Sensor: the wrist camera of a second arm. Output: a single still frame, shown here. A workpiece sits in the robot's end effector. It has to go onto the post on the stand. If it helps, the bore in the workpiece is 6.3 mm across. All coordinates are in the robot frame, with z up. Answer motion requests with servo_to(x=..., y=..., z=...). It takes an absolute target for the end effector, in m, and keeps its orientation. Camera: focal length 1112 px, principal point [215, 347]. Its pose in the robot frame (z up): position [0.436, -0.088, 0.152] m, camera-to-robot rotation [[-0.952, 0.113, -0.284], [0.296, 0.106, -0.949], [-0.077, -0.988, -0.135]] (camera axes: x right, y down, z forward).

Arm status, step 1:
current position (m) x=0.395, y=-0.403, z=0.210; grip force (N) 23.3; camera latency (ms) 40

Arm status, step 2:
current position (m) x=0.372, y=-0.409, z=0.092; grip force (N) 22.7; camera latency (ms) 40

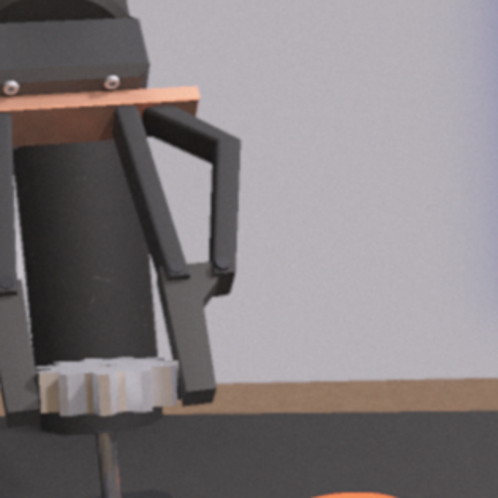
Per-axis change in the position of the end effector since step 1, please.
x=-0.023, y=-0.006, z=-0.118
